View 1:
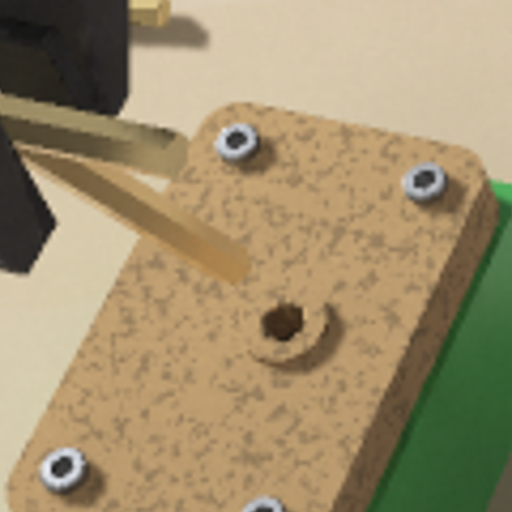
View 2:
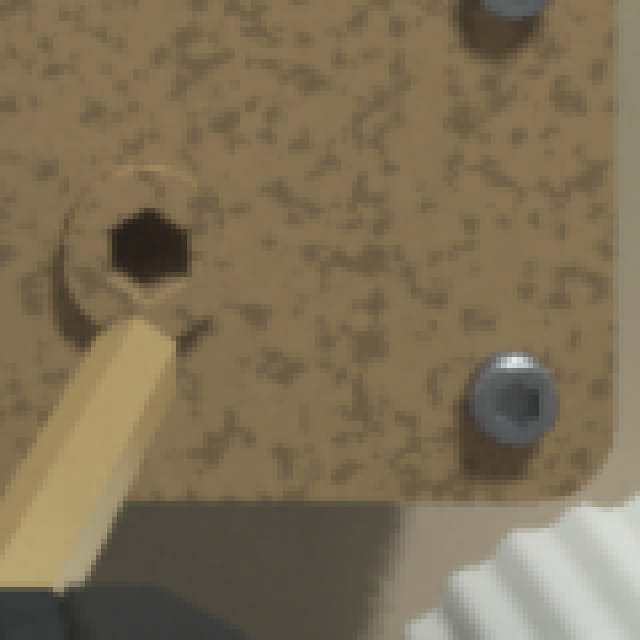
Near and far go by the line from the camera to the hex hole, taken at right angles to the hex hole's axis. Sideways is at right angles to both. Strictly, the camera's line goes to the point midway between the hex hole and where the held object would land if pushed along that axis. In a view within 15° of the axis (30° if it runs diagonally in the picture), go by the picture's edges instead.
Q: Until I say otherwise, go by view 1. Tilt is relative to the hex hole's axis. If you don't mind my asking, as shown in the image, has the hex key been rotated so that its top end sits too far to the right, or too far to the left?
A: Its top end sits 14° too far to the left.
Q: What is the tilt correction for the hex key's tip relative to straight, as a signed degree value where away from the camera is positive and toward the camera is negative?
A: -13°
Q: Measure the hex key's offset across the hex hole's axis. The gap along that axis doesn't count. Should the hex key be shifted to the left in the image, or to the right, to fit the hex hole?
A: It should be shifted to the right.
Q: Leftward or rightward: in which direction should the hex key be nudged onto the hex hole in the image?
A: Rightward
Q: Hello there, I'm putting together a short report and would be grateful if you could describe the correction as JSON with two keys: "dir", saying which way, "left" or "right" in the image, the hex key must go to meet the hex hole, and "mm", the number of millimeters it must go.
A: {"dir": "right", "mm": 1.8}
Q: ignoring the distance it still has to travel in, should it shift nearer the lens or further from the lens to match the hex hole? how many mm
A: further from the lens, 1.8 mm
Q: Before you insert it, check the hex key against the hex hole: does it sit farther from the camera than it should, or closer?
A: Closer
